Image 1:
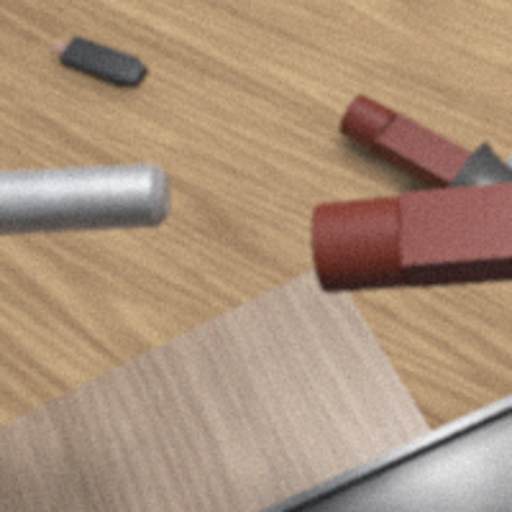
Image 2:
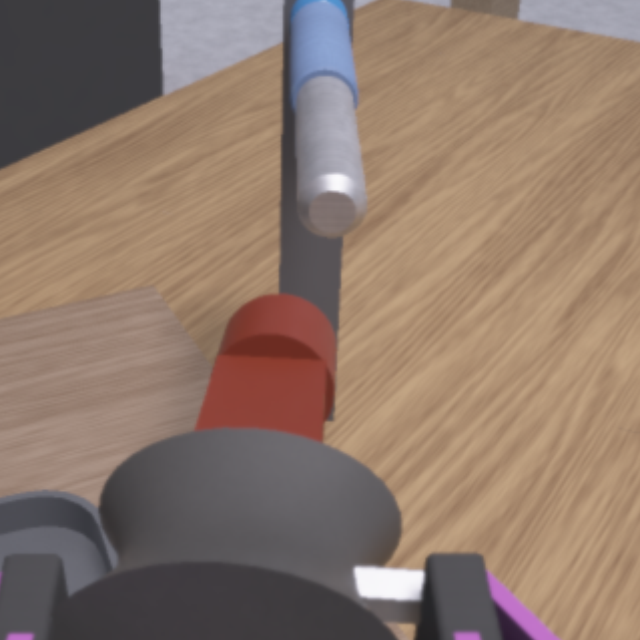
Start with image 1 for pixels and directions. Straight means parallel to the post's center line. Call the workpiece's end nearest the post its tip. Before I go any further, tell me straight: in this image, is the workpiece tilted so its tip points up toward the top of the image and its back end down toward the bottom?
No
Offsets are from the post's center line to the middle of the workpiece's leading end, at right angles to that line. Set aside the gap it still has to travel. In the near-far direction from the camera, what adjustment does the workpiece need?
Move it nearer the camera.
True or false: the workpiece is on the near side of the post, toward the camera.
False
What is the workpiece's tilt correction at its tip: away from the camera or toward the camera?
The tip needs 11° toward the camera.
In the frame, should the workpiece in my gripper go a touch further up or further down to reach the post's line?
up
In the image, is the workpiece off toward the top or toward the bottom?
Bottom
